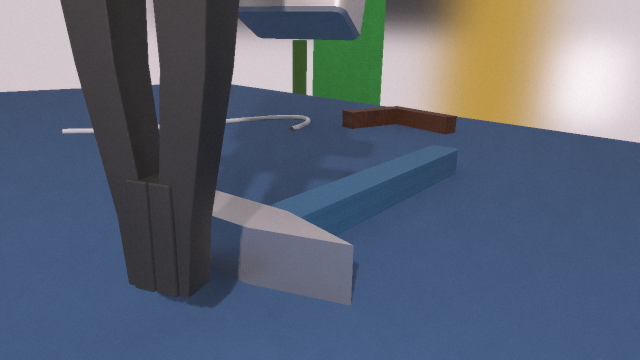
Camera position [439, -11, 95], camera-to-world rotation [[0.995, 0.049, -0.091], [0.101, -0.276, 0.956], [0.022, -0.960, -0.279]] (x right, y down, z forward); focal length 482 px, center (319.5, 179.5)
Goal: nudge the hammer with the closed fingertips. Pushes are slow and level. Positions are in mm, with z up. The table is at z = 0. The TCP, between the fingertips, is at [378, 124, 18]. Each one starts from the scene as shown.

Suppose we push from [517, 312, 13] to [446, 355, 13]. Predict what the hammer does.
It slides, and turns counterclockwise by about 20° (seen from above).

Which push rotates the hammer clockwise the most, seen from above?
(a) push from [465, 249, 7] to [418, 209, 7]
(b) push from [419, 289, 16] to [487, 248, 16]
(b)

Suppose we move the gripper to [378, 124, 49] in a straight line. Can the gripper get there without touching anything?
Yes.

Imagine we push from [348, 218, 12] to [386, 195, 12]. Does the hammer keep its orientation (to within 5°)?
Yes.

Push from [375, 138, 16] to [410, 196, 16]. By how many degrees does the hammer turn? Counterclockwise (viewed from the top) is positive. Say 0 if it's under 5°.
25

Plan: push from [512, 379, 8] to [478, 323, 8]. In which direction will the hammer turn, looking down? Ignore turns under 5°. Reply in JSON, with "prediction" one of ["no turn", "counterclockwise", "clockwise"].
{"prediction": "no turn"}

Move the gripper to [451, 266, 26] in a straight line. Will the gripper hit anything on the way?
Yes.
